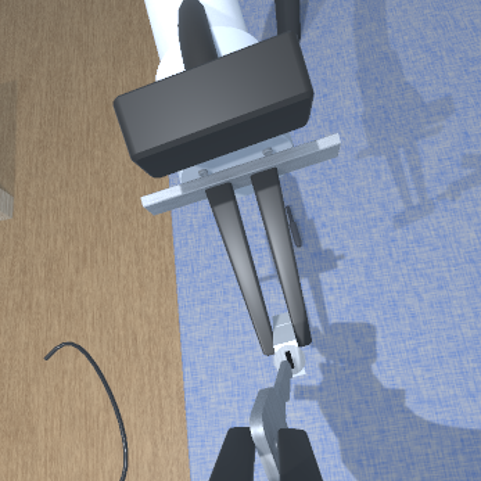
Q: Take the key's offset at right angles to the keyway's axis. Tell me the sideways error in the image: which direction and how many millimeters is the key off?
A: Left, 1.1 mm
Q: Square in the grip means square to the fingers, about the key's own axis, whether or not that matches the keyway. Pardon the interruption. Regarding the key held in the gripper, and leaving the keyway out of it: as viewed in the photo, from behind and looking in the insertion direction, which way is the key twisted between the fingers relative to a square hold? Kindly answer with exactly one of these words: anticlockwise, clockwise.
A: anticlockwise
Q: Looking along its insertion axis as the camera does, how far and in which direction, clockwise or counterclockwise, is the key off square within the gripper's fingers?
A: It's 20° counterclockwise off square in the fingers.
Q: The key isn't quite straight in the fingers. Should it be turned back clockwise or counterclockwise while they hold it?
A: It should be turned back clockwise, 20 degrees.
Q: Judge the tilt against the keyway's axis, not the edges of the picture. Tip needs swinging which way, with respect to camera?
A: Away from the camera.
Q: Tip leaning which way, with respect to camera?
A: Toward the camera.
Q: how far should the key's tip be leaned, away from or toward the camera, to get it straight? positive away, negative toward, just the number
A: +3°
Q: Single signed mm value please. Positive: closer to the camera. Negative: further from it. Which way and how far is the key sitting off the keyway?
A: 3.5
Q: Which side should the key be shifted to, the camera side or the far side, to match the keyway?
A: The far side, 3.5 mm.
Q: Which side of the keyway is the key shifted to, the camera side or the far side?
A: The camera side, 3.5 mm.
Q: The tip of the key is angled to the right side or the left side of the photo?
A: It is angled to the right side.
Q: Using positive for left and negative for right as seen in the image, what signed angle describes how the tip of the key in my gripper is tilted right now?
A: -9°
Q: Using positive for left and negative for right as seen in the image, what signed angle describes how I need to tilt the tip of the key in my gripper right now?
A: 9°
